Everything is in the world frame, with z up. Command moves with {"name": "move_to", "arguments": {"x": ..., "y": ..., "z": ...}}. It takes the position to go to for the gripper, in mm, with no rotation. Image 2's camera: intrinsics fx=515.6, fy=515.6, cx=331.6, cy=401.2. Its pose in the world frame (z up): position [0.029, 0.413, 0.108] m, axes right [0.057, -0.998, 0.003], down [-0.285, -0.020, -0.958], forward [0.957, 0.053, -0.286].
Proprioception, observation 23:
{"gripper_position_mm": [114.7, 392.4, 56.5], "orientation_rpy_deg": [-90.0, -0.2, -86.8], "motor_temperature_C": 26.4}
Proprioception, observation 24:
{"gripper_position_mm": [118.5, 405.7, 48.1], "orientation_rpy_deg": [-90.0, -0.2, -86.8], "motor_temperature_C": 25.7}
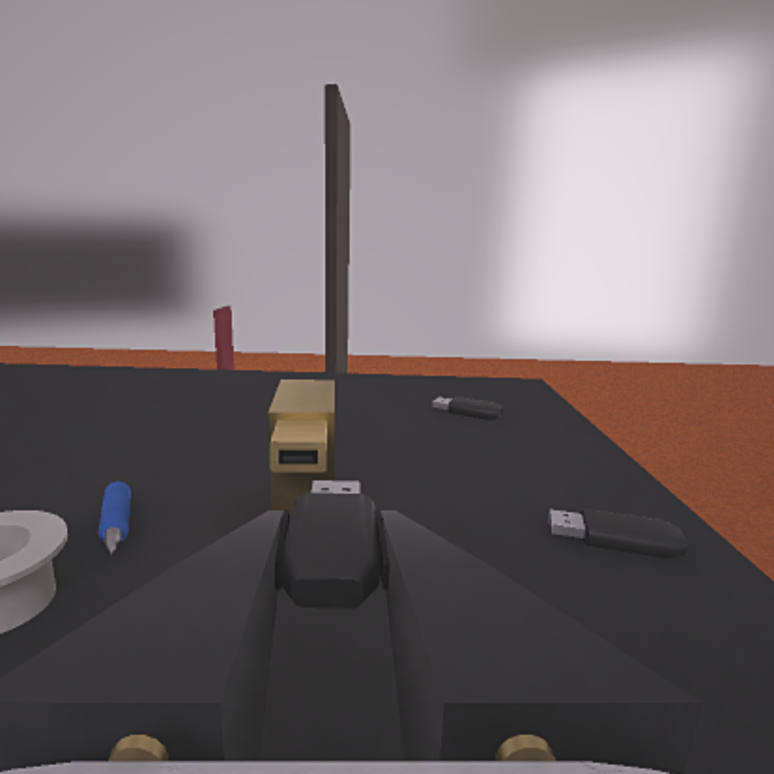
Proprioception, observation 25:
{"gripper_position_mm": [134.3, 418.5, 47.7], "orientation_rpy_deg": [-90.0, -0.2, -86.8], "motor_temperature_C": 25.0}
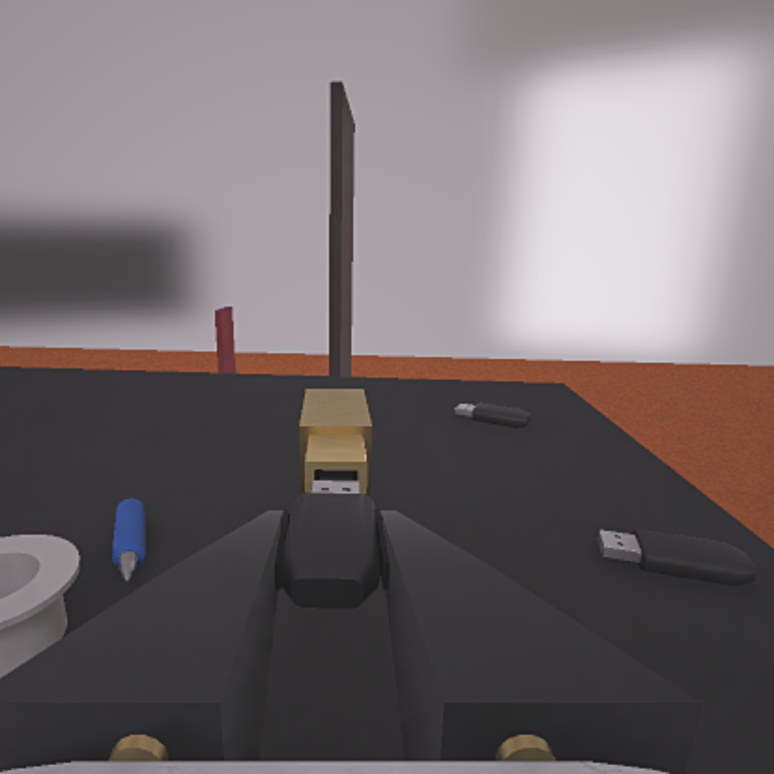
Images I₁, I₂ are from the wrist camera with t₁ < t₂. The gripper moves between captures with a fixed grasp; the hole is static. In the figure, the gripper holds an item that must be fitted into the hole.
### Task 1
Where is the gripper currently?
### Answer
[134.3, 418.5, 47.7]

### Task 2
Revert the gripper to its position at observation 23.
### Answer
{"name": "move_to", "arguments": {"x": 114.7, "y": 392.4, "z": 56.5}}

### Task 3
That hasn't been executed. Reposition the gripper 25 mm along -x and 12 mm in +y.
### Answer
{"name": "move_to", "arguments": {"x": 109.3, "y": 430.5, "z": 47.7}}

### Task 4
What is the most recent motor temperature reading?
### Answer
25.0 C

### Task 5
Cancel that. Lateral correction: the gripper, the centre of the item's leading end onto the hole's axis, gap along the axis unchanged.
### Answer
{"name": "move_to", "arguments": {"x": 134.3, "y": 418.5, "z": 44.5}}
